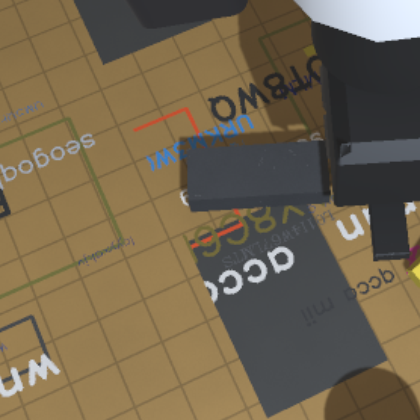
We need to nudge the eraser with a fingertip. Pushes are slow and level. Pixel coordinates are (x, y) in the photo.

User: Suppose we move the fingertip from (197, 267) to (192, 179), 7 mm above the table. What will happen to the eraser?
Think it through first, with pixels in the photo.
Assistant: In the photo, it goes mostly up.
The center of mass is at (258, 176).
The push's line passes left of the center of mass.
Pushing up, left of the center of mass, turns it clockwise.
Answer: It slides, and turns clockwise by about 30° (seen from above).
